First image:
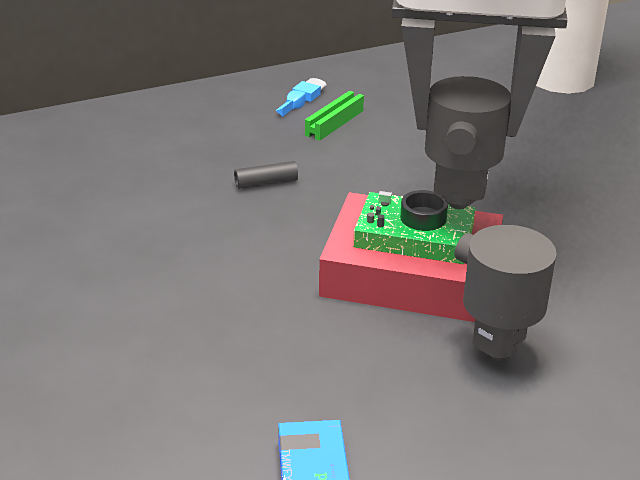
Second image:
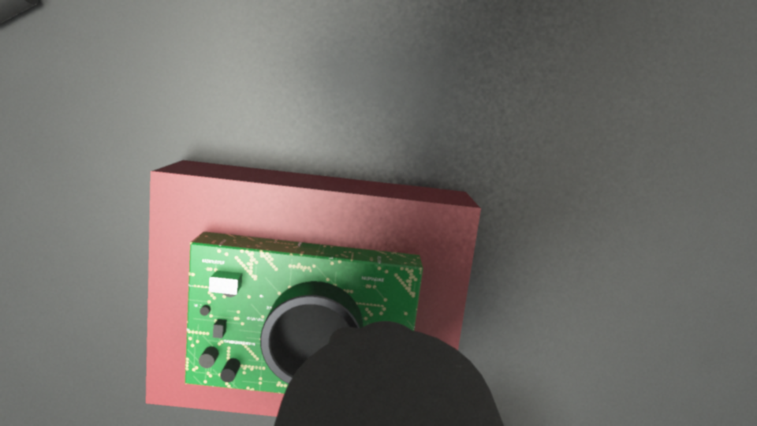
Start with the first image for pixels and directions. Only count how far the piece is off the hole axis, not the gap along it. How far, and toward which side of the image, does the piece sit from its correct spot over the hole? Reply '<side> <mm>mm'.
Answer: right 22mm
